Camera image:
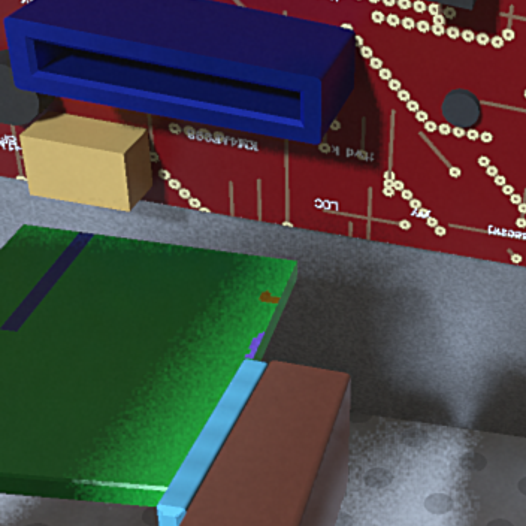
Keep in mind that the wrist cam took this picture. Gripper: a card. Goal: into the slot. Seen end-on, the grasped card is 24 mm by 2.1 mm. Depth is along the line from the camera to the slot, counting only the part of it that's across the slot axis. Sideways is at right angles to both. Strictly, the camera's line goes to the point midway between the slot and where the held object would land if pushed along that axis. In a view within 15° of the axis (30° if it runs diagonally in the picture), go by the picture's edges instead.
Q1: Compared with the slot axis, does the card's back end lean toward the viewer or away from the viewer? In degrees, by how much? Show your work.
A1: If it were straight, the card would be seen about 40° from end-on
It's seen about 37° from end-on
Its back end leans 40 - 37 = 3° toward the viewer, so its leading end points away from the viewer
So: Toward, 3 degrees

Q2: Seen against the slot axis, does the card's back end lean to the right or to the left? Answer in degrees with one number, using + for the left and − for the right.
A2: -2

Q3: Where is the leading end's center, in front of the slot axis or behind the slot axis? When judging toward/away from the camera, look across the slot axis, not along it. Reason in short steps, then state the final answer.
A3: Leading end at [165, 251], slot at [168, 83]
Gap along the axis ≈ 13.7 mm
Pushed straight in, it lands at [216, 183]
Its miss has a component of 52.0 px away from the viewer
Scale that way ≈ 8.05 px/mm
Offset = 52.0 / 8.05 = 6.5 mm
So: Behind

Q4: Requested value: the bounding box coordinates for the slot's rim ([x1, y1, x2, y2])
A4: [30, 42, 298, 122]

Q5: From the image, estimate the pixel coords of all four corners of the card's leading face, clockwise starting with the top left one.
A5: [24, 222], [297, 259], [297, 277], [27, 242]

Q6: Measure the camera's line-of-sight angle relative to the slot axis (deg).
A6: 34 degrees

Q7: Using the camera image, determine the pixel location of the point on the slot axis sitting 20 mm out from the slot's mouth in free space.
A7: [73, 178]
